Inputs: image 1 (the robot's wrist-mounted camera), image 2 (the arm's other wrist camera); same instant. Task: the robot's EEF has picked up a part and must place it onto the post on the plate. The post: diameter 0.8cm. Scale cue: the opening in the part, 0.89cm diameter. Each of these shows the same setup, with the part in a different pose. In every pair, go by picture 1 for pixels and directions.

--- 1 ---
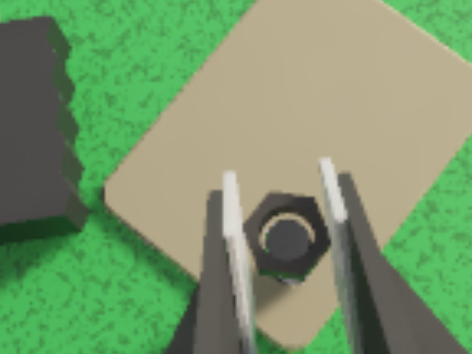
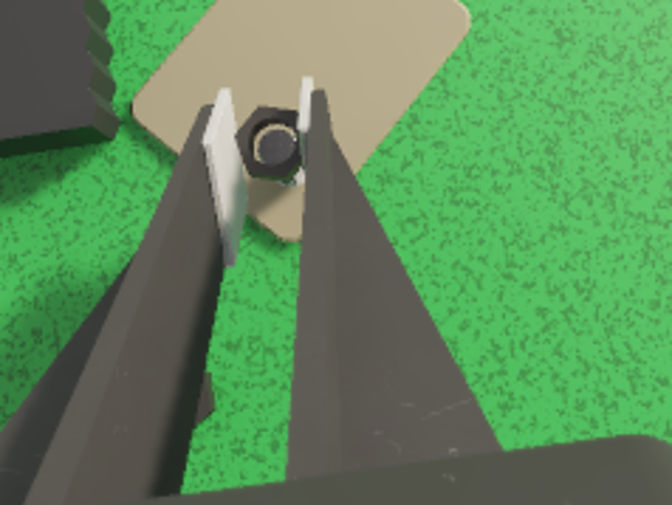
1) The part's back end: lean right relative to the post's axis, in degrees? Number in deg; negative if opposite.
0
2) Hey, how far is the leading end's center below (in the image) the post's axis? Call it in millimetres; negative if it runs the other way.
0
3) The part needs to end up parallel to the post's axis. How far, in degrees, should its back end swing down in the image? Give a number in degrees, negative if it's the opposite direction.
0
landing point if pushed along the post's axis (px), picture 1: (287, 241)

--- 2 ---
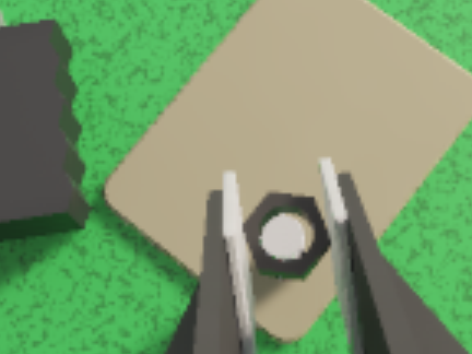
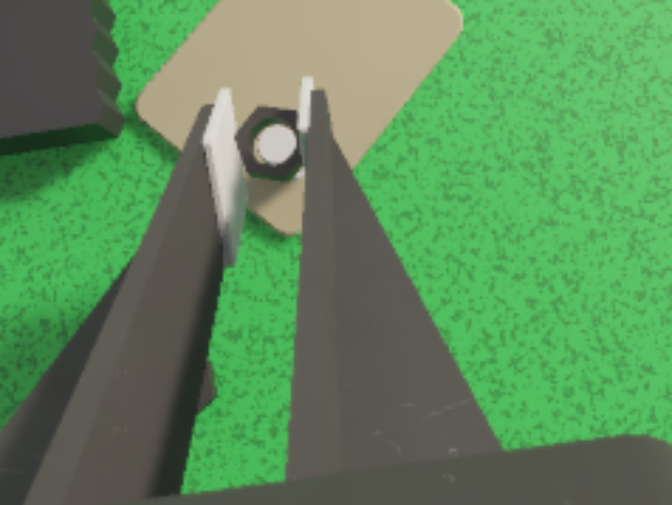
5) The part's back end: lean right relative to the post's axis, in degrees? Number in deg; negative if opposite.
-1
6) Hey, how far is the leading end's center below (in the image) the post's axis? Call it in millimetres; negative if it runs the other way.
2
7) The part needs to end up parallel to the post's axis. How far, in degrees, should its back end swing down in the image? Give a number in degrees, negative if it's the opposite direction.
0
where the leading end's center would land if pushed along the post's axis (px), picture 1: (288, 249)
